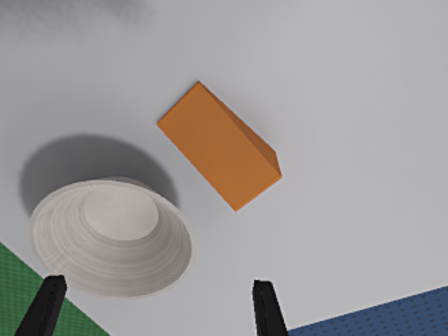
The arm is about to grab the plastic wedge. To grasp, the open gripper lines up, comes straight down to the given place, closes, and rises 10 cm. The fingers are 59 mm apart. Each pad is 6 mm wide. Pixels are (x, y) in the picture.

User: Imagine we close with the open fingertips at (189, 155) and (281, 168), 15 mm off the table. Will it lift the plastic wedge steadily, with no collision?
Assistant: No.
